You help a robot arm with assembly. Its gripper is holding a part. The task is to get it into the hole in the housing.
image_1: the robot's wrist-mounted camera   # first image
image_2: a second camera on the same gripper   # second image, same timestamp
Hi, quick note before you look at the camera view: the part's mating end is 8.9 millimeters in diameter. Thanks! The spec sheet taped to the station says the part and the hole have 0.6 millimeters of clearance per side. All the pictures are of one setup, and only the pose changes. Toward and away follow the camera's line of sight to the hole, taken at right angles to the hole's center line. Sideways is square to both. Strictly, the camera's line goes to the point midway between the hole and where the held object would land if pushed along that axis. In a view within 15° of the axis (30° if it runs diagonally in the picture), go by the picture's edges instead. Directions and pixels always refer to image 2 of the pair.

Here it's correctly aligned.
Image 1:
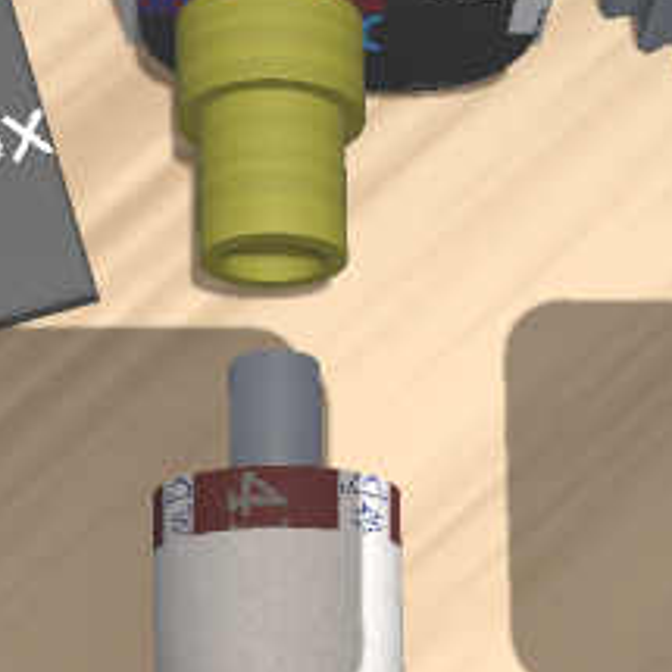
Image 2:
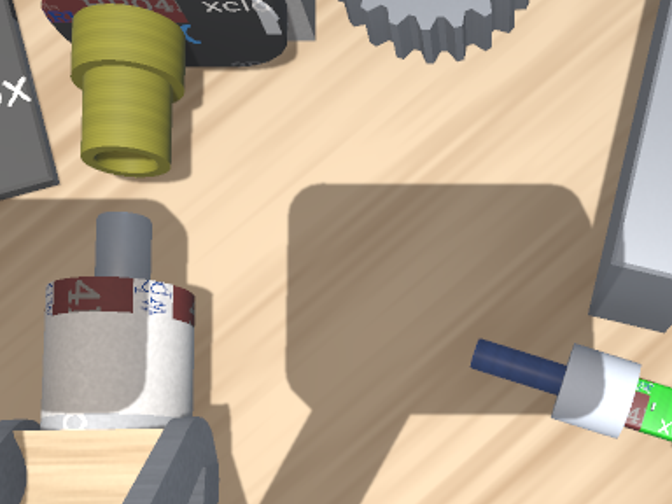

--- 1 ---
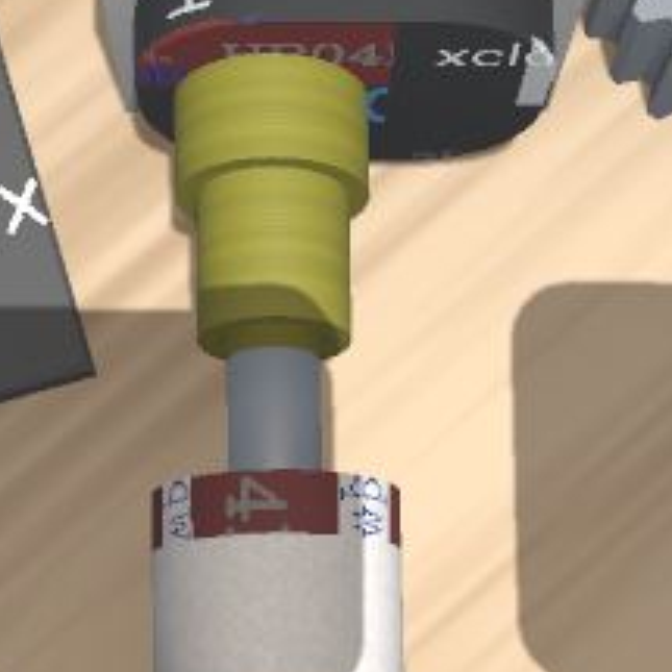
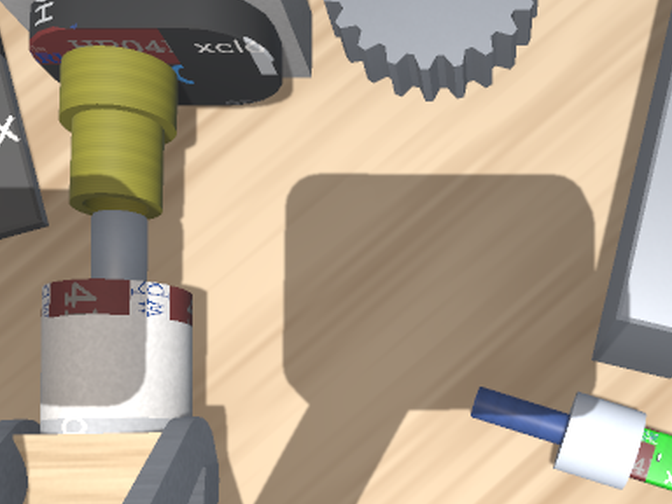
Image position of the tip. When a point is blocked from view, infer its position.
[119, 216]

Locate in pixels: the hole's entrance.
[116, 207]

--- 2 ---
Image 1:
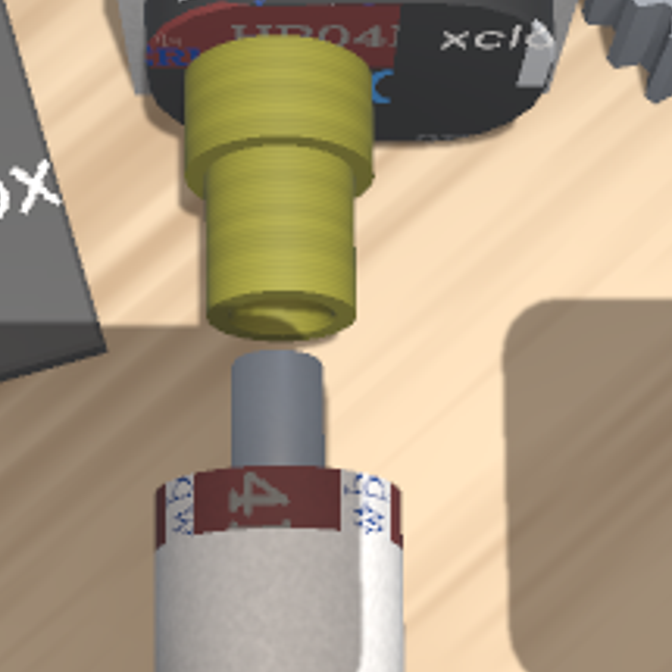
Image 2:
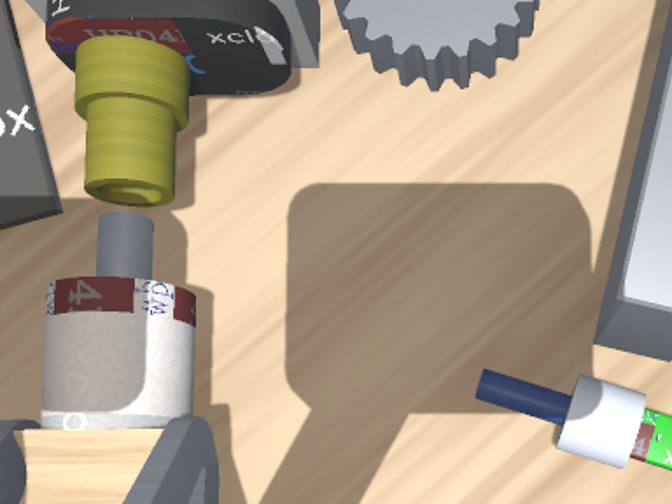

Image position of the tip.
[126, 219]

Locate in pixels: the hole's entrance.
[130, 193]

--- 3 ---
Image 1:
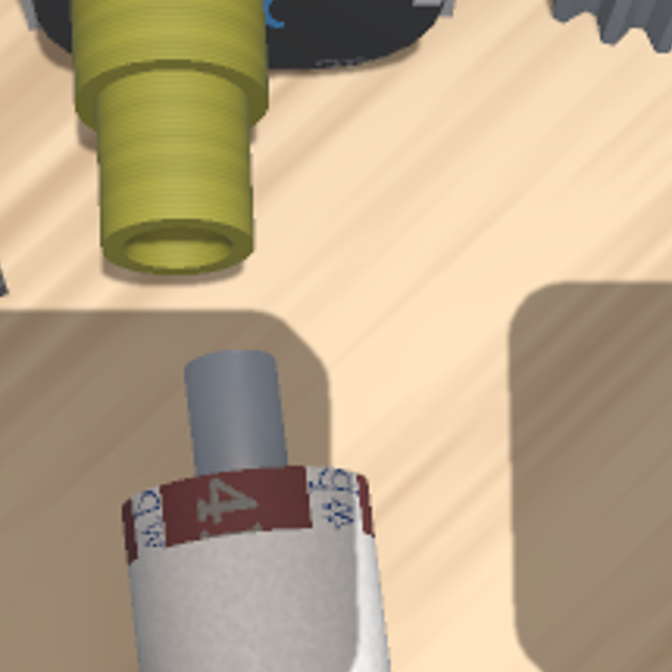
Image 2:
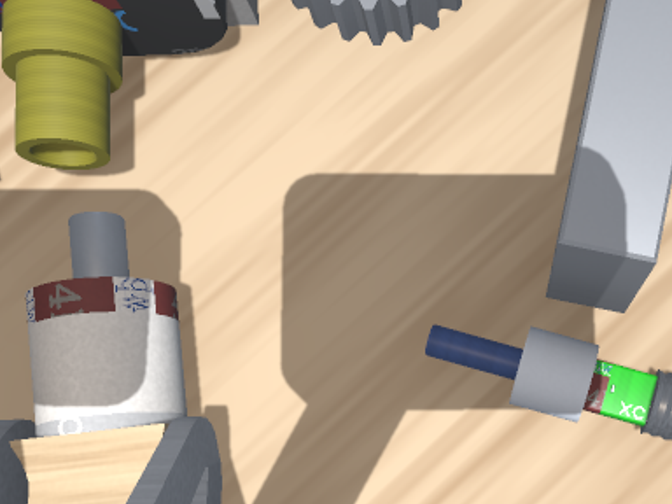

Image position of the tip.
[96, 219]

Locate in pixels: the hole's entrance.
[63, 154]

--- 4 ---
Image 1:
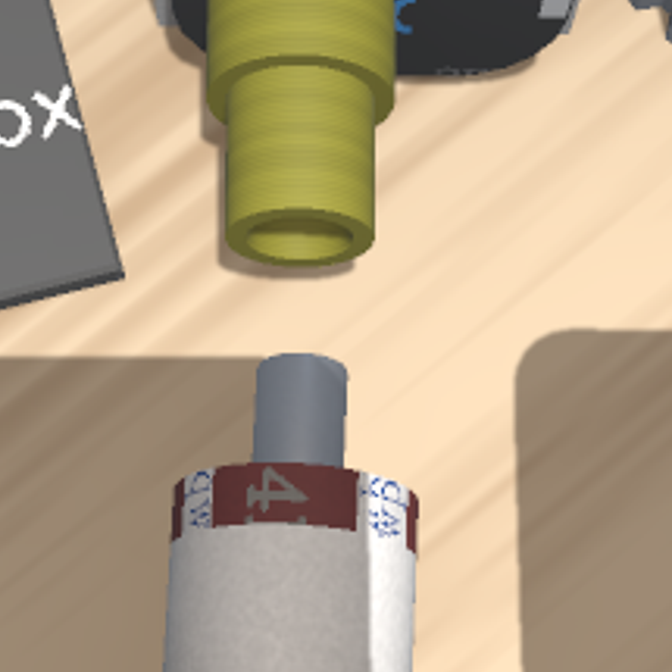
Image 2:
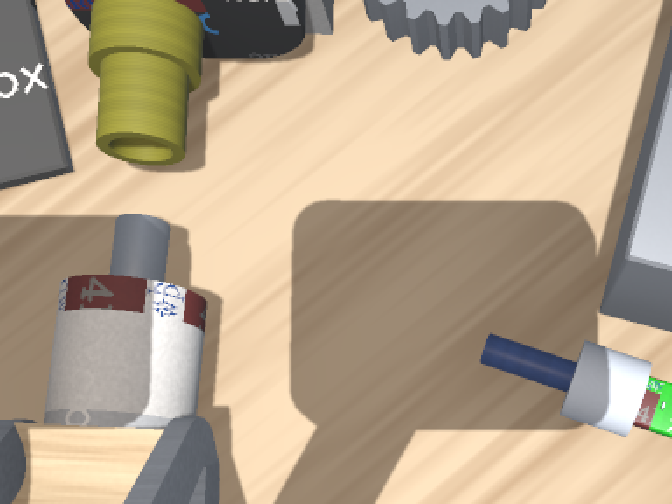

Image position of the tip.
[143, 221]

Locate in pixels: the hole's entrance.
[141, 149]
